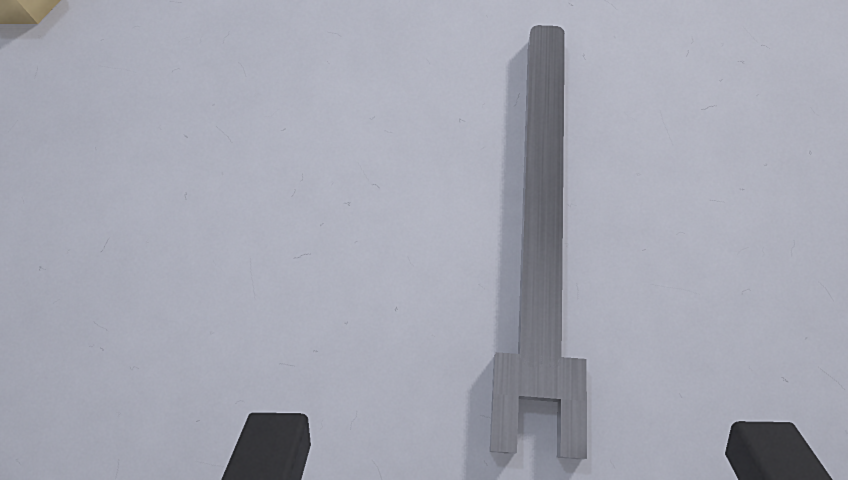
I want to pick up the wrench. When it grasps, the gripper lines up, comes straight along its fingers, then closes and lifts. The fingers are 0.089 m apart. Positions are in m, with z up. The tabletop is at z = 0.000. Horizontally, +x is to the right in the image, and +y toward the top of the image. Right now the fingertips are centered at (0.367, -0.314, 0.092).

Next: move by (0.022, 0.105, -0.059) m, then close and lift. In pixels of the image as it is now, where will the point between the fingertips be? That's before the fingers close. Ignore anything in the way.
(548, 135)

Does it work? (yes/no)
no

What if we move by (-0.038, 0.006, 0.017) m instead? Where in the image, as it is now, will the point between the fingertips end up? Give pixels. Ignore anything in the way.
(328, 396)
